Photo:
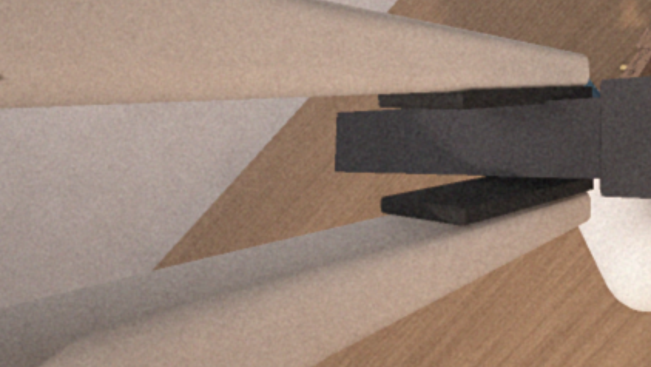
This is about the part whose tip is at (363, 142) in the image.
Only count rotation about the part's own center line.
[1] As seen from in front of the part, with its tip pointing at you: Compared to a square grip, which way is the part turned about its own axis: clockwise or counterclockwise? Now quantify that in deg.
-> counterclockwise, 6 degrees
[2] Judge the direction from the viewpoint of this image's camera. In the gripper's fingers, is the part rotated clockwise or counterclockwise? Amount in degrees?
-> clockwise, 6 degrees
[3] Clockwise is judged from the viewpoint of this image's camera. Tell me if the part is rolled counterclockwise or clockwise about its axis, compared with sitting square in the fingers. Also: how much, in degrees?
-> clockwise, 6 degrees
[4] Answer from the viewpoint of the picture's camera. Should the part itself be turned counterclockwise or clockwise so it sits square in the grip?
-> counterclockwise
